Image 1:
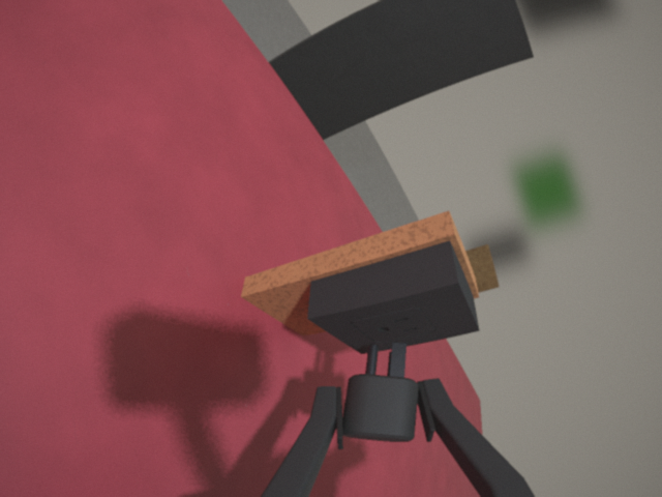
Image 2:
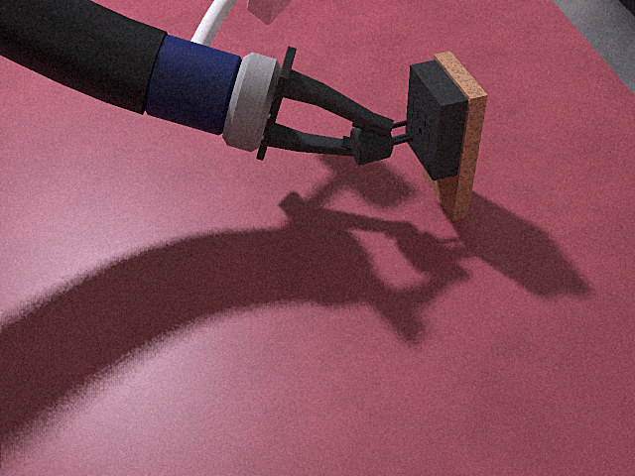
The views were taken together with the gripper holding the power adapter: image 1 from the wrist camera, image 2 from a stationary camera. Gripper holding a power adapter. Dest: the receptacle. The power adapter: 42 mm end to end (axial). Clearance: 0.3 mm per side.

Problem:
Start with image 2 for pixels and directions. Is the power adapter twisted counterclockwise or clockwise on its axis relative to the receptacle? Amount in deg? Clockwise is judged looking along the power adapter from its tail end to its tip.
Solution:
29 deg clockwise

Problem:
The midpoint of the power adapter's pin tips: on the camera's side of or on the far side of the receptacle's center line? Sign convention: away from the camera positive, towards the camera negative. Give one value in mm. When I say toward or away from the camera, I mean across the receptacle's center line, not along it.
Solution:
+3

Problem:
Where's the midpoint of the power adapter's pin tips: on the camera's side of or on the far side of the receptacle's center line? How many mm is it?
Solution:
3 mm to the far side

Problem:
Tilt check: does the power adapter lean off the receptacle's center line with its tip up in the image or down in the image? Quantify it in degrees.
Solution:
2 deg up

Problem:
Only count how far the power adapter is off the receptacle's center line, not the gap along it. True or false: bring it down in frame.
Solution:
False

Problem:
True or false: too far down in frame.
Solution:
True

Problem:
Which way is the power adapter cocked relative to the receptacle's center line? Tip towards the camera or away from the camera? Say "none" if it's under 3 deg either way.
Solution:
towards

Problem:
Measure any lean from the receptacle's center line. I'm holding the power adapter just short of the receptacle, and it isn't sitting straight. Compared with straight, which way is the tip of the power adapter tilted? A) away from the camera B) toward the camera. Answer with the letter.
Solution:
B
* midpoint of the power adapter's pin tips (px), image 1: (386, 346)
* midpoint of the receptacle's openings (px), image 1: (395, 327)
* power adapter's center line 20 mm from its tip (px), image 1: (382, 389)
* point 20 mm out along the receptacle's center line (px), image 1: (396, 368)
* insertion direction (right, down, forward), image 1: [0.05, -0.80, 0.60]
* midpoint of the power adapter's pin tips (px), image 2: (409, 132)
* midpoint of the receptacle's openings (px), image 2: (420, 125)
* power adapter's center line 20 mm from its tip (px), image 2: (383, 139)
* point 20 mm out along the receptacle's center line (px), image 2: (395, 131)
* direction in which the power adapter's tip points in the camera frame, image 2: [0.96, -0.27, 0.10]
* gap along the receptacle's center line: 9 mm
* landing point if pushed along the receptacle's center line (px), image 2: (420, 130)
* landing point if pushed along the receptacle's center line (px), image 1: (386, 329)
